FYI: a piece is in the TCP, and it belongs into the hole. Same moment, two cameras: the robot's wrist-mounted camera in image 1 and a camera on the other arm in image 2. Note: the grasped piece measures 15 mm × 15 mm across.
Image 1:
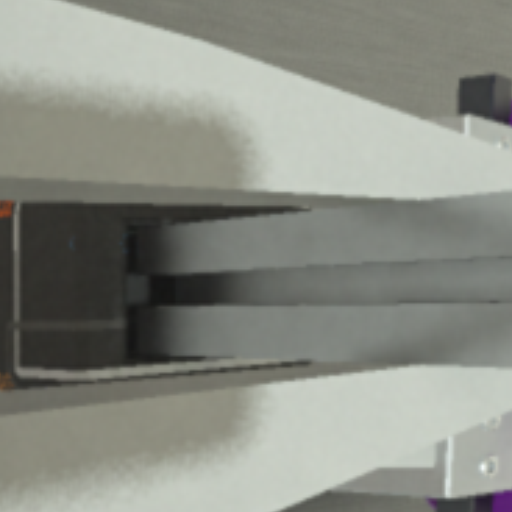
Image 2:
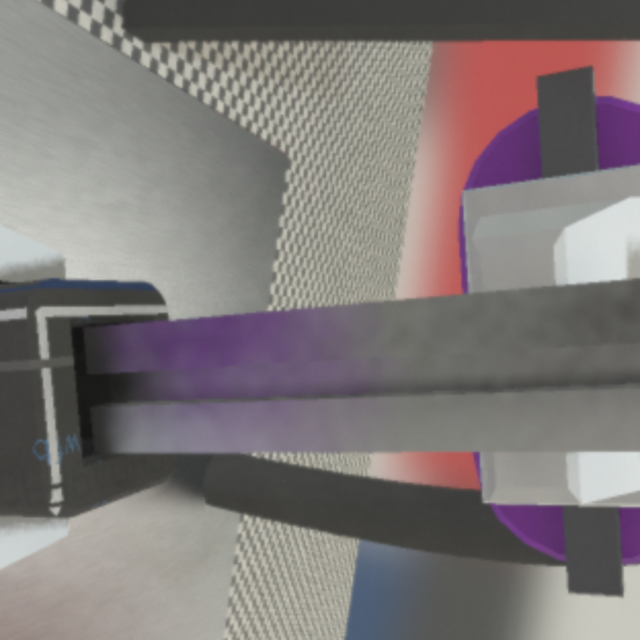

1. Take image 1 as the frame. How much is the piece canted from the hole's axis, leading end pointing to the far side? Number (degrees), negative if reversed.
0.0
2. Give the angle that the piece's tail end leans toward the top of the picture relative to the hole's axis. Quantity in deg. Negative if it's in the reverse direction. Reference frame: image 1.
0.0
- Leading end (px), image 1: (204, 289)
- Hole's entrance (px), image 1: (201, 289)
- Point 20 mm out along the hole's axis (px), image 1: (287, 286)
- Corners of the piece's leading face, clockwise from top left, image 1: (137, 228), (264, 230), (265, 344), (138, 354)
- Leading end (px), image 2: (126, 384)
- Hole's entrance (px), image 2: (121, 384)
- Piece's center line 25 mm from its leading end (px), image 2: (307, 375)
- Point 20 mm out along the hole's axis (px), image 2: (262, 378)
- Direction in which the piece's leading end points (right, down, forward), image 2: [-0.90, 0.05, 0.43]
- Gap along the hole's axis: 0.0007 m
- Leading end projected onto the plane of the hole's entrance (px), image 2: (121, 384)
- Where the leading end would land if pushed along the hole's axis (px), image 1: (201, 289)
